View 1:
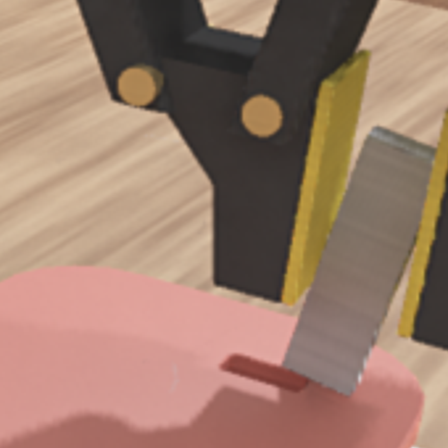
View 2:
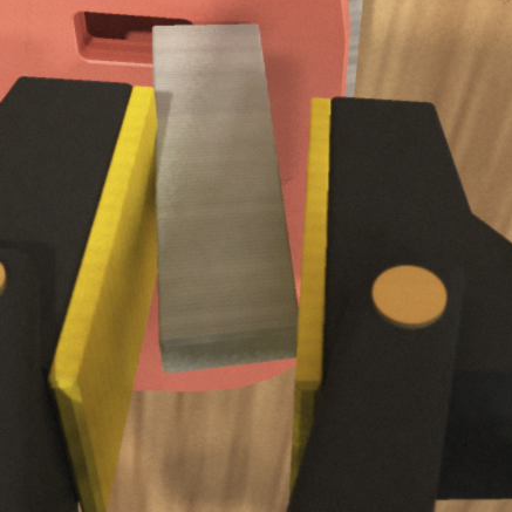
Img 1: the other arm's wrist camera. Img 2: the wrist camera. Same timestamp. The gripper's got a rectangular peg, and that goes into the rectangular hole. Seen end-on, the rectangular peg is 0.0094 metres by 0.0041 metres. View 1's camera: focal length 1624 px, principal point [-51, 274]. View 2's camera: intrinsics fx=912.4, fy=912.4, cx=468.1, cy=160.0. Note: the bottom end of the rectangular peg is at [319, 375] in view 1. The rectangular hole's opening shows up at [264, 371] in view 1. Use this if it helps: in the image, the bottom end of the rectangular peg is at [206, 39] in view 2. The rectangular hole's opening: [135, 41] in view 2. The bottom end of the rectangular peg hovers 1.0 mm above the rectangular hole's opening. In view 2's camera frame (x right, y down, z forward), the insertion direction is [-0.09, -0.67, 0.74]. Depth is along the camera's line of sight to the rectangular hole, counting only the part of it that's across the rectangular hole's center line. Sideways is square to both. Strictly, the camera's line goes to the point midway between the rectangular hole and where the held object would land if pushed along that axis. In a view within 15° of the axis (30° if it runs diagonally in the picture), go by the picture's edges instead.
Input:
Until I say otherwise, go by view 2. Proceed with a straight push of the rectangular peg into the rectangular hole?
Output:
No. Tilt the rectangular peg's rear end 10° to the left and 2° toward the viewer, pivoting on its tip. Move the rectangular peg 6.0 mm to the left and 3.0 mm away from the viewer. Then push it straight in.
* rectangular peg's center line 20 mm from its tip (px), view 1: [370, 244]
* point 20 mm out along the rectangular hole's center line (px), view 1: [290, 228]
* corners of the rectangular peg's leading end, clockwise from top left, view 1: [289, 352], [359, 383], [349, 399], [279, 367]
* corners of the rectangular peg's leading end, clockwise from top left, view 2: [151, 23], [258, 21], [258, 55], [155, 58]
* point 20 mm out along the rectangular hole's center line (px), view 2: [90, 188]
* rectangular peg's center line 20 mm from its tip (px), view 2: [220, 201]
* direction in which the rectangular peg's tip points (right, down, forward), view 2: [-0.24, -0.73, 0.65]
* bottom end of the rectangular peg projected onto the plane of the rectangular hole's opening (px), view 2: [208, 33]
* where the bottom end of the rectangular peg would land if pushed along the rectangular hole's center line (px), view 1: [318, 382]
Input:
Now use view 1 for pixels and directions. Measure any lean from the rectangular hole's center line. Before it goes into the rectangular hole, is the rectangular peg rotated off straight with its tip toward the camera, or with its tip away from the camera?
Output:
It's rotated with its tip away from the camera.
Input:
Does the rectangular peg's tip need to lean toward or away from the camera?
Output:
It needs to lean toward the camera.
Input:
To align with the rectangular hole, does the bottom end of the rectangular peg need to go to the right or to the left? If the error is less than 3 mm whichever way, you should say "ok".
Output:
left
